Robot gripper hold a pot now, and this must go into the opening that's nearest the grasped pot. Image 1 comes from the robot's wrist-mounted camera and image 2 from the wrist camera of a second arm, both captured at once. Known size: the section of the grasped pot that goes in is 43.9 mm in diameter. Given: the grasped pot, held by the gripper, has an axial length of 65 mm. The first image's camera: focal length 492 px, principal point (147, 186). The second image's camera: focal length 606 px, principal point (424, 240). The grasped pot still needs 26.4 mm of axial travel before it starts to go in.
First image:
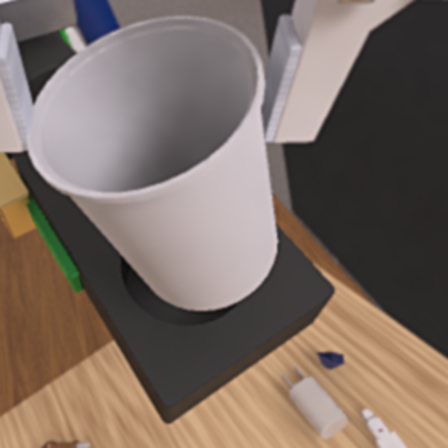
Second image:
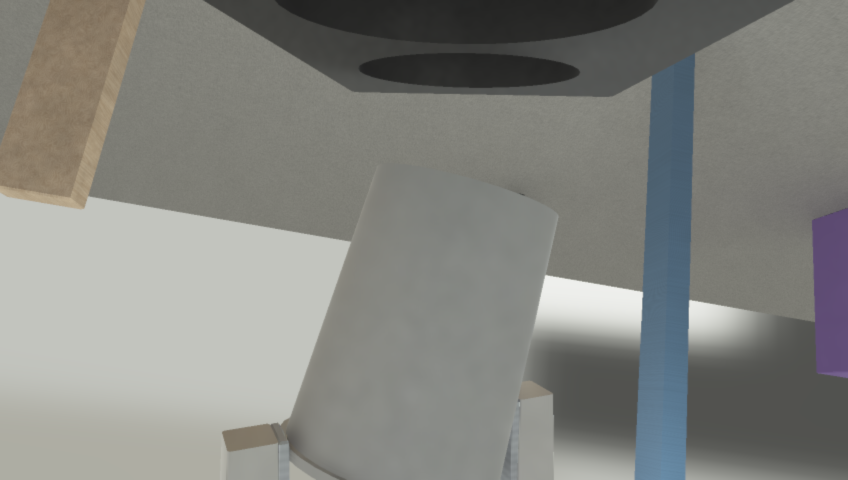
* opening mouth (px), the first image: (185, 262)
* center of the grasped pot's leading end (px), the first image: (205, 243)
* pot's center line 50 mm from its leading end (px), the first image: (158, 140)
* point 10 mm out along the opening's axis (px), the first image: (186, 249)
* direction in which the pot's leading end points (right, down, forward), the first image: [0.31, 0.58, 0.75]
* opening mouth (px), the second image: (467, 73)
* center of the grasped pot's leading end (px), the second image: (466, 193)
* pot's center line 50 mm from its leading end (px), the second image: (408, 399)
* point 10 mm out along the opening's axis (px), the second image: (466, 120)
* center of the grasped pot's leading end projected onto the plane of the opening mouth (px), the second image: (470, 79)
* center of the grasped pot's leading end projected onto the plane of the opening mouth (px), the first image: (199, 279)

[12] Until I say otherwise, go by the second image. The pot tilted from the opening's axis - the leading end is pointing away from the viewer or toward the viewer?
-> away

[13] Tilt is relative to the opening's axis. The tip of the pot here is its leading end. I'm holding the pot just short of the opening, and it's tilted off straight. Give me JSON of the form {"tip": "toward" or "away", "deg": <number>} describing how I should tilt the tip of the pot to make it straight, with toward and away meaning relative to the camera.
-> {"tip": "toward", "deg": 11}

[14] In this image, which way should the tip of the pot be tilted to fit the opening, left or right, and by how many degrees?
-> Left, 14 degrees

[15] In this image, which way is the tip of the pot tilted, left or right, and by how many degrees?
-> Right, 14 degrees

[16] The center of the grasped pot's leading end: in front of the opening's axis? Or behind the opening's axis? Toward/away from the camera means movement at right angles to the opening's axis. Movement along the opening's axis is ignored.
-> behind

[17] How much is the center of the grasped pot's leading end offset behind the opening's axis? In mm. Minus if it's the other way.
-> +8.3

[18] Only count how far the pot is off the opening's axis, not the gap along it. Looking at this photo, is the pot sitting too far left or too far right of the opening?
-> It's sitting too far right.

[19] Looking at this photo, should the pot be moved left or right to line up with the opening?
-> It should be moved left.
